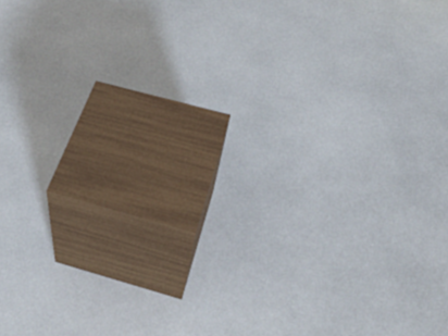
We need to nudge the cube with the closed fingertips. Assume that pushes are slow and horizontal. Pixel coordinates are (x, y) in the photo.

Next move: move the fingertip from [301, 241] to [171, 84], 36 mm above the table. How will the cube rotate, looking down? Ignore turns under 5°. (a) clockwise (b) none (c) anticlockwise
c
